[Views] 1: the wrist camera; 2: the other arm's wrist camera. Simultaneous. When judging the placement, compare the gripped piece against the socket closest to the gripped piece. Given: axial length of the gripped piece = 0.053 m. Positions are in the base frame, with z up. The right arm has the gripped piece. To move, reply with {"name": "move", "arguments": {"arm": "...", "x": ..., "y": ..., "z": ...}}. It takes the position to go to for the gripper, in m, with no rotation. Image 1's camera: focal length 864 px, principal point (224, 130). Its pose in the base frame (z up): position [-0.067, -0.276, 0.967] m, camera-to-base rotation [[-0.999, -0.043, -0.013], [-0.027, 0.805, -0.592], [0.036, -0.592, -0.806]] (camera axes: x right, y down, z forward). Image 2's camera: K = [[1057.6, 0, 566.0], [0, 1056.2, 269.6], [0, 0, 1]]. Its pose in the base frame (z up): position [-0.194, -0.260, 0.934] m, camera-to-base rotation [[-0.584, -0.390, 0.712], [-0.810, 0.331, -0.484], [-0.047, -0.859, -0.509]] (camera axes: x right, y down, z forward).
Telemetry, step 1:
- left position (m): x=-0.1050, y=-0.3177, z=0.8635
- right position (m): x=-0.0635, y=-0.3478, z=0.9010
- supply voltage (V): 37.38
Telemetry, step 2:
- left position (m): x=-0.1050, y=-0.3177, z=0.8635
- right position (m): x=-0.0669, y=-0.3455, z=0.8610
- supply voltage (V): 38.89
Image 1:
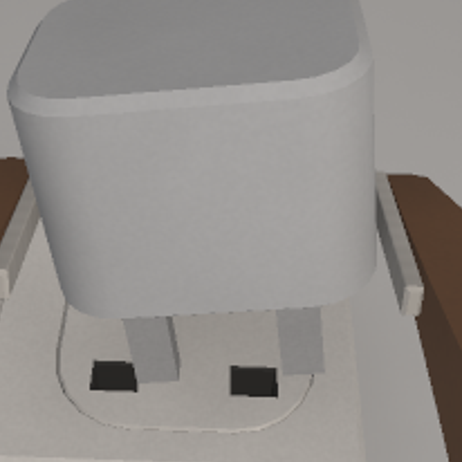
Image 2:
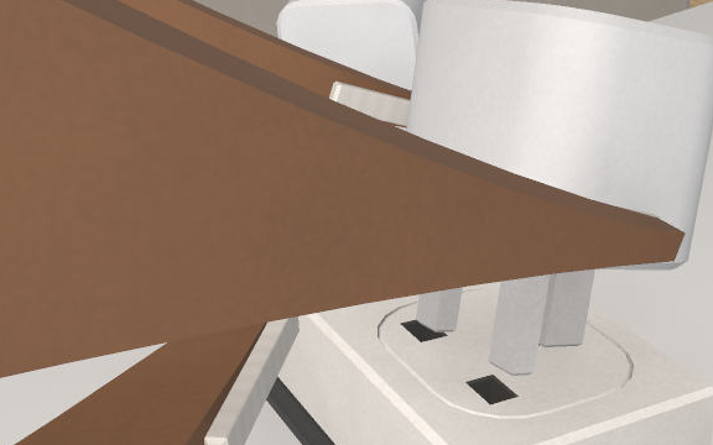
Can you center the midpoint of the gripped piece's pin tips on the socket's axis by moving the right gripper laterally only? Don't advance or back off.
{"name": "move", "arguments": {"arm": "right", "x": -0.0596, "y": -0.3475, "z": 0.8607}}
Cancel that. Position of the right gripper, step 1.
x=-0.0635, y=-0.3478, z=0.9010
